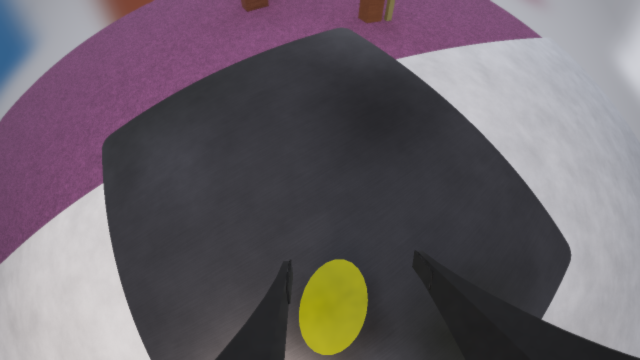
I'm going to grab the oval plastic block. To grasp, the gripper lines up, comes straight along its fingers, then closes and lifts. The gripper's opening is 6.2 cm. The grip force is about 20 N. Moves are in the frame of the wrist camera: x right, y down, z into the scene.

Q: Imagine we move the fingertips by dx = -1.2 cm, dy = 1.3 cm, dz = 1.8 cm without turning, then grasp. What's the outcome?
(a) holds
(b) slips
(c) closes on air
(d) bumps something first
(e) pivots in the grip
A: a

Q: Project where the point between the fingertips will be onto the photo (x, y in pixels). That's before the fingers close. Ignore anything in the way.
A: (329, 274)

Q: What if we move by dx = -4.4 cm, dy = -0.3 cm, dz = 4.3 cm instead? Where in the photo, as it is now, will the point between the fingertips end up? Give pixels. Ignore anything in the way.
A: (279, 238)

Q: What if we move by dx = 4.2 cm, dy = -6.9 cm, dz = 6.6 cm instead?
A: (396, 145)

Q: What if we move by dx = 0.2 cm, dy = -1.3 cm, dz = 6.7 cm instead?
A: (345, 218)

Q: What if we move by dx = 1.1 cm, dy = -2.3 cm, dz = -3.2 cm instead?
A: (398, 234)

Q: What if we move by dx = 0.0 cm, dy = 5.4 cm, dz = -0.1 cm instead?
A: (350, 349)

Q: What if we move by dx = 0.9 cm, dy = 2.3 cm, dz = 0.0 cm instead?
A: (370, 303)

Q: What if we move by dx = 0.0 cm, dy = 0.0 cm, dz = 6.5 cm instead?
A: (343, 235)

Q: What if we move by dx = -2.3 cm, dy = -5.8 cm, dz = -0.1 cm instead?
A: (307, 146)
